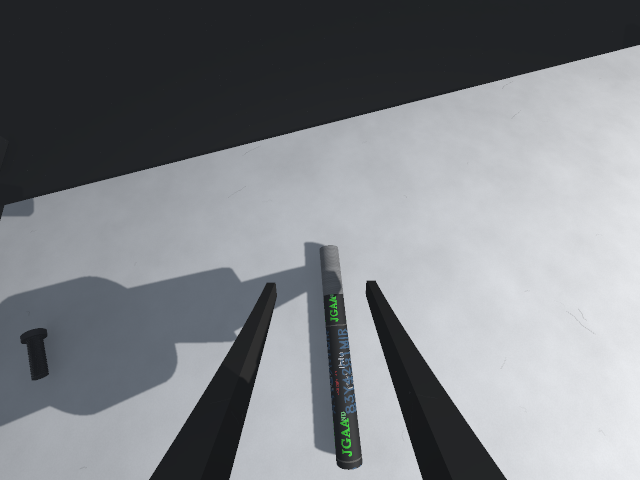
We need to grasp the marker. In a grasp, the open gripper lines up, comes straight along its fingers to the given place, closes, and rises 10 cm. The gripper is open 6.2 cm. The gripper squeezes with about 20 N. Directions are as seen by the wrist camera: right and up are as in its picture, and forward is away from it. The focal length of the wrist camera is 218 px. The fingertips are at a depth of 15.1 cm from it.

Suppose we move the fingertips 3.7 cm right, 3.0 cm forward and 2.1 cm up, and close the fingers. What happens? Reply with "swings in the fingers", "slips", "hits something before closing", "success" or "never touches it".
hits something before closing
